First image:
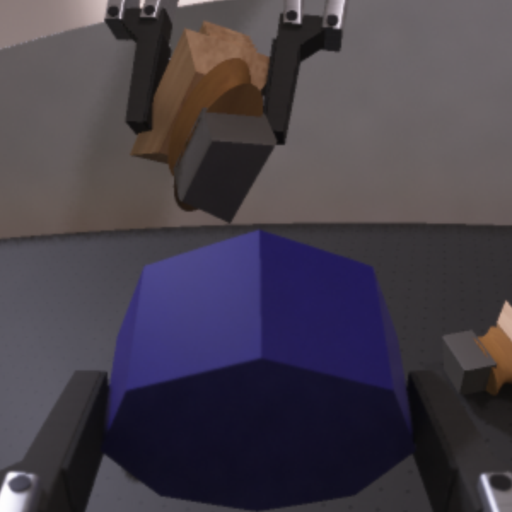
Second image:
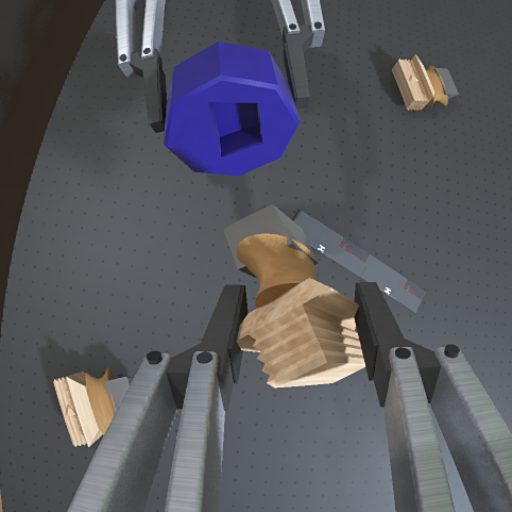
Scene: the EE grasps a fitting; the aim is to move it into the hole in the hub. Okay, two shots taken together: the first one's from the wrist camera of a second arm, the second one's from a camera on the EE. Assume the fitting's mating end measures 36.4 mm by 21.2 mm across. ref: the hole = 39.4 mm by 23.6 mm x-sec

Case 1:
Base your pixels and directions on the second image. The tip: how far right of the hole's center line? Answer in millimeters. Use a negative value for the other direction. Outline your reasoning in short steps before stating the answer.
Tip at (266, 228), hole at (237, 127)
Gap along the axis ≈ 62.4 mm
Pushed straight in, it lands at (250, 129)
Its miss has a component of 12.4 px right
Scale that way ≈ 1.95 px/mm
Offset = 12.4 / 1.95 = 6.4 mm
So: 6.4
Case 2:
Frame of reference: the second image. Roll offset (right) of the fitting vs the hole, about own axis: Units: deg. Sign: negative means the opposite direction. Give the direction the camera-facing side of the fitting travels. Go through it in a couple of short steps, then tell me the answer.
Across its tip, its midline runs from (247, 241) to (286, 215)
Matched to the hole, that would run from (244, 236) to (289, 220)
So it's rolled about 26° left
So: -26
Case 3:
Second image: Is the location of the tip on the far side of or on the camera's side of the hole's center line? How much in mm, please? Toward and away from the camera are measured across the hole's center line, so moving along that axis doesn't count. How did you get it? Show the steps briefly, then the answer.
The second image: tip at (266, 228), hole at (237, 127)
The first image: tip at (224, 179), hole at (242, 322)
Let g be the gap along the axis, d the offset away from the second image's camera, and s the offset to the right in the second image
s ≈ 6.4 mm
In the second image it looks 43.0 mm out along the axis: 0.66 g + 0.75 d - 0.02 s = 43.0
In the first image it looks 46.8 mm out along the axis: 0.77 g - 0.63 d - 0.01 s = 46.8
Solving: g = 62.7 mm, d = 2.3 mm
So: far side, 2.3 mm
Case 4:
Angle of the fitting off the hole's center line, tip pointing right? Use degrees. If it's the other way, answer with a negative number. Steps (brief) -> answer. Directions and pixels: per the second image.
Tip at (266, 228)
50 mm back along its center line: (313, 336)
If it were straight, that would be at (287, 343)
The difference has a component of 27.6 px right
At about 2.73 px/mm, that's 27.6 / 2.73 = 10.1 mm
Its rear end leans asin(10.1 / 50) = 12° that way, so its tip points left
So: -12
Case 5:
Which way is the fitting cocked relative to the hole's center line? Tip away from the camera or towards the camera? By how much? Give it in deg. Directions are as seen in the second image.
0 degrees
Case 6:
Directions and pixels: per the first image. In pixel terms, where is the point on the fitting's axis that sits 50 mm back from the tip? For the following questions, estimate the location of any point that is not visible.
(202, 105)
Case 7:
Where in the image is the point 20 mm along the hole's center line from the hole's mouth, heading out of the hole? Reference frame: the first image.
(243, 265)
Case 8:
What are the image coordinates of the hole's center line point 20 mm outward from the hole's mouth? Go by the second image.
(241, 155)
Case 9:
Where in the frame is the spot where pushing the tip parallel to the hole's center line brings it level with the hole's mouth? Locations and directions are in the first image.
(217, 327)
